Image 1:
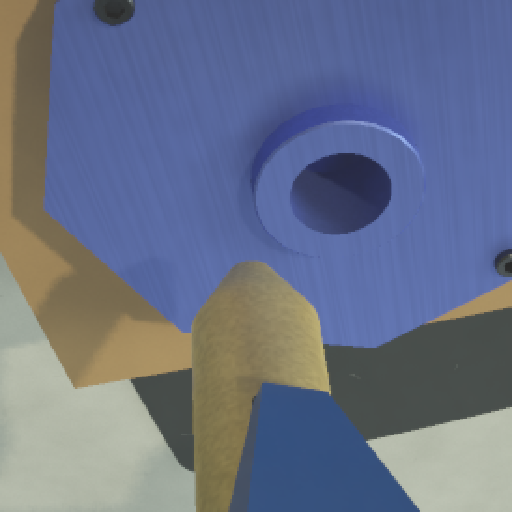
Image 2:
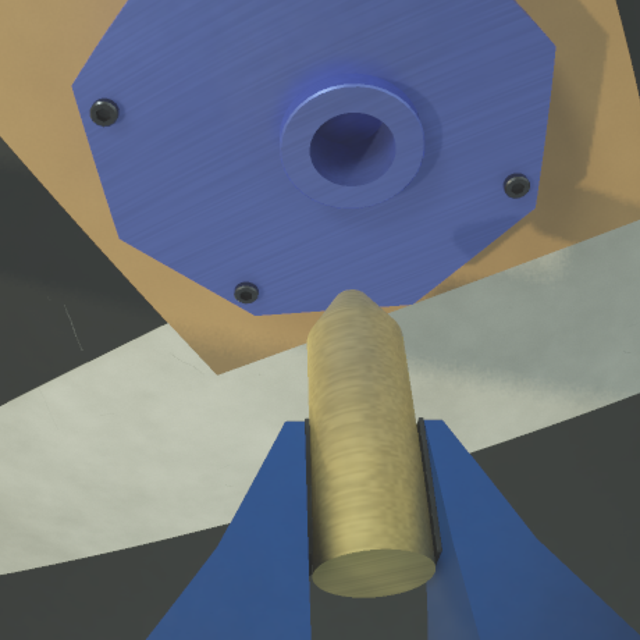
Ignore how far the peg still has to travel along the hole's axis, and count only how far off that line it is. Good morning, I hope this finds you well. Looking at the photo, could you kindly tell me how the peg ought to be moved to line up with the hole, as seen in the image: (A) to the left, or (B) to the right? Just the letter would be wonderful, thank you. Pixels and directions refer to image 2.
B
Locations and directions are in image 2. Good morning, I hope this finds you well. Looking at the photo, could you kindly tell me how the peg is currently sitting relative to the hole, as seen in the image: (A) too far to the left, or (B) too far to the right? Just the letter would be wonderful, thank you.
A
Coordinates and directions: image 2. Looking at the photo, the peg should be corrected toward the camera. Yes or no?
Yes
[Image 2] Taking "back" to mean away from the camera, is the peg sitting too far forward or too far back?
too far back
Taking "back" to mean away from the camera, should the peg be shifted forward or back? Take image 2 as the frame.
forward
